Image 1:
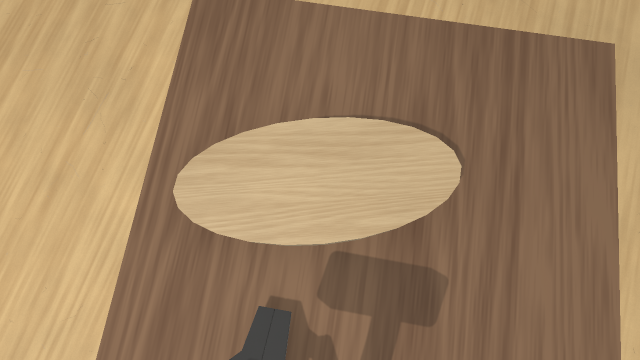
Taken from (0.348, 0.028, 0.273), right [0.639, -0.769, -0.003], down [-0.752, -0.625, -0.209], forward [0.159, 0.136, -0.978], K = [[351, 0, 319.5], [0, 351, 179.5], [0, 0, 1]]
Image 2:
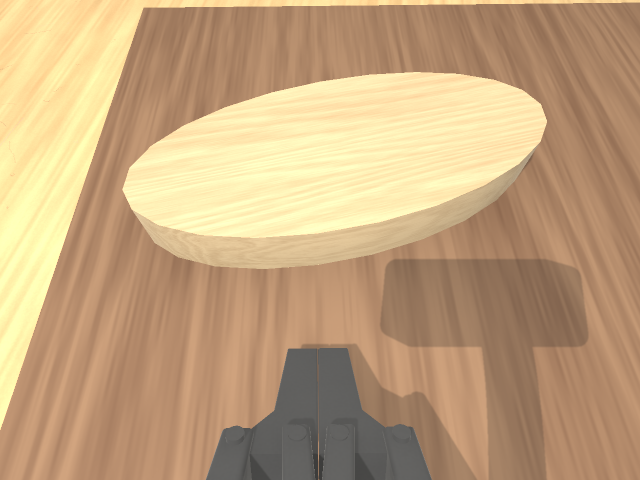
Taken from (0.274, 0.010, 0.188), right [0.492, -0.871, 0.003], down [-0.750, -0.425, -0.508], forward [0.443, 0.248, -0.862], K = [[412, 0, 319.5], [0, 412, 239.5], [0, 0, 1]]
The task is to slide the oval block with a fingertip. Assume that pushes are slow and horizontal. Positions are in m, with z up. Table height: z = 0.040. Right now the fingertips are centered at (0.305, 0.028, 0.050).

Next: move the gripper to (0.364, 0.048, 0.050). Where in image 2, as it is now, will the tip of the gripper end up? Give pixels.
(346, 206)

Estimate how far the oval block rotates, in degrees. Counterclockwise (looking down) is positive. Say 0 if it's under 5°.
0

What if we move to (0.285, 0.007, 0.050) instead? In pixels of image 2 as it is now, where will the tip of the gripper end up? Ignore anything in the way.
(345, 451)

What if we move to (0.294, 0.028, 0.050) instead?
(301, 388)

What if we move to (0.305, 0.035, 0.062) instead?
(298, 338)
